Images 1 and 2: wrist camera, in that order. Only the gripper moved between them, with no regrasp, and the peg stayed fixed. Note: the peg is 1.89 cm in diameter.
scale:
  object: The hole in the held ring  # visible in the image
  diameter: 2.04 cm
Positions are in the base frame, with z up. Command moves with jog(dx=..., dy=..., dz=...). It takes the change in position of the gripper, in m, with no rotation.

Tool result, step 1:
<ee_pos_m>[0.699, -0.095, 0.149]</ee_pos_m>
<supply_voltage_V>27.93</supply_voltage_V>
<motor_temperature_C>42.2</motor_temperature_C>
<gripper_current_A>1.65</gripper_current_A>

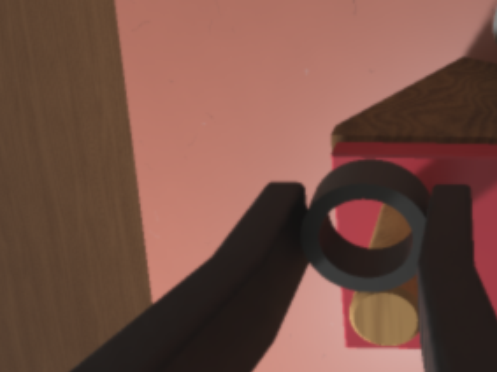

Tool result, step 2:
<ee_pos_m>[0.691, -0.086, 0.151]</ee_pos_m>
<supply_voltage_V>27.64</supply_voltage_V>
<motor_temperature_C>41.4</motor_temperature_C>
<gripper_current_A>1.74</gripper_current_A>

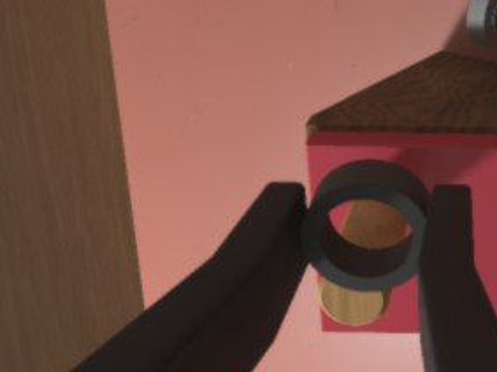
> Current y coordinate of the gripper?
-0.086
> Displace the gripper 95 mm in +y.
jog(dx=0.000, dy=0.095, dz=0.000)
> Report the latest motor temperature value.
41.4 C
